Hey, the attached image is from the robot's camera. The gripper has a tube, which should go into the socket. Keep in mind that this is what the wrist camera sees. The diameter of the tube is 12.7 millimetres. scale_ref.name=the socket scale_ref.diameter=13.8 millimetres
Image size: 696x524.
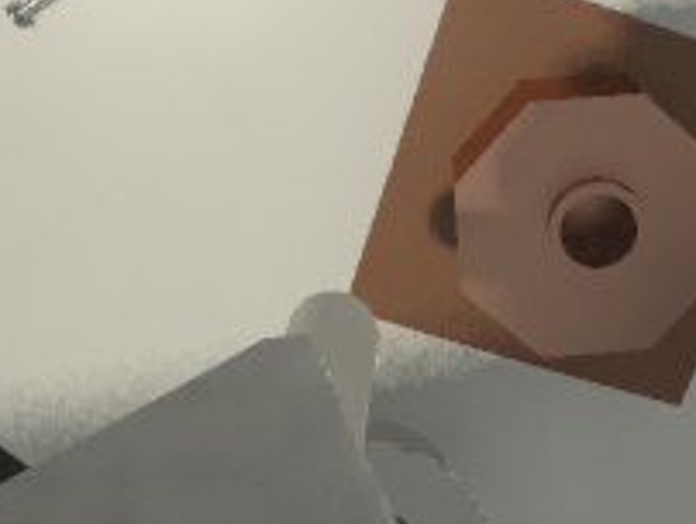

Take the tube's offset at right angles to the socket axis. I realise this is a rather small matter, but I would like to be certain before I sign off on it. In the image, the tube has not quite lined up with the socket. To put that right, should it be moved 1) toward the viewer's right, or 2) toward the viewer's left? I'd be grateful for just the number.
1

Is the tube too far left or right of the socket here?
left

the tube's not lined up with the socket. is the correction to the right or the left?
to the right
